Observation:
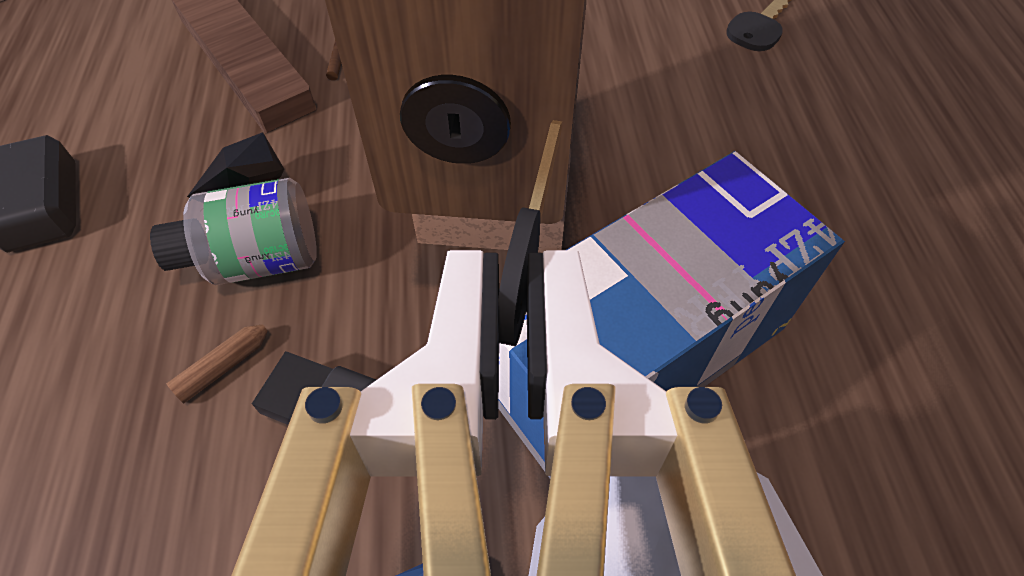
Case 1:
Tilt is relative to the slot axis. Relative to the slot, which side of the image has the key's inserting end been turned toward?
Right
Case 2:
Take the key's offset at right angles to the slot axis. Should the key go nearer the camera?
No
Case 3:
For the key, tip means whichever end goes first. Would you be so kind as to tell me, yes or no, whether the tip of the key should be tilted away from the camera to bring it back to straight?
Yes
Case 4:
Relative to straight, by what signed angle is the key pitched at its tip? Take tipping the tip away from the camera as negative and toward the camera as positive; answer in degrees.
+4°
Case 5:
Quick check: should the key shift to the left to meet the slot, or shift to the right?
It should shift to the left.
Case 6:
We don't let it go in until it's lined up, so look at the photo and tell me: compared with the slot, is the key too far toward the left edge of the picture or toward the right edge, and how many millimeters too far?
Toward the right edge, 20.6 mm
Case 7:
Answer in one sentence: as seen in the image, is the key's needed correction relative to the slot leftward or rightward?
Its needed correction is leftward.
